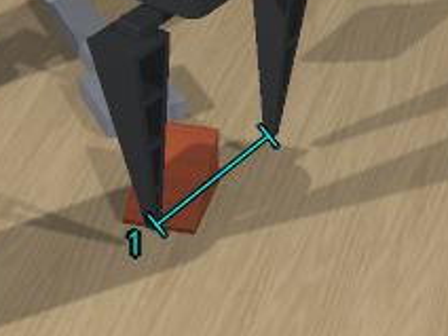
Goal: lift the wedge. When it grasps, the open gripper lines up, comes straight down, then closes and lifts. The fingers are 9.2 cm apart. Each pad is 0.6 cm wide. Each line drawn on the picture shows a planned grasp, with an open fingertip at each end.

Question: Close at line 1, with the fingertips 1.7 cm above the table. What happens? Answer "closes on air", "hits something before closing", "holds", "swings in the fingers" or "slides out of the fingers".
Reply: slides out of the fingers
